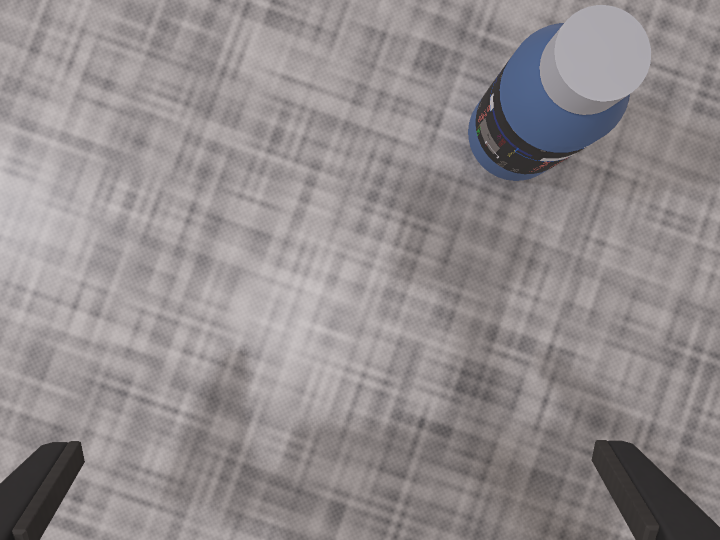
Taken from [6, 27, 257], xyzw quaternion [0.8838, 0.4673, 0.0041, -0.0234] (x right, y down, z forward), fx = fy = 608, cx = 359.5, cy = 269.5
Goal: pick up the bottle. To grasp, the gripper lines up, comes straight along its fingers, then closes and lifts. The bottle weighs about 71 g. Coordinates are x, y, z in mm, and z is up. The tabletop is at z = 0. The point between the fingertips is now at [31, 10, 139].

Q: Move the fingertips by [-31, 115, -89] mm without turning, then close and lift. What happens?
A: It's held firmly, and lifts cleanly.

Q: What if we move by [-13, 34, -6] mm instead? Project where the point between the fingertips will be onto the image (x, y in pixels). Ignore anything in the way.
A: [446, 293]

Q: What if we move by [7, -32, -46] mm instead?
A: [256, 494]

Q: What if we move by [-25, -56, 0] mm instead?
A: [16, 510]

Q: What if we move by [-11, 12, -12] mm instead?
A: [356, 359]

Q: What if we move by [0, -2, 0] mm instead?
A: [333, 455]

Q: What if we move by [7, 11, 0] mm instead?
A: [411, 447]

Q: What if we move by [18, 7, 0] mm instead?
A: [425, 504]
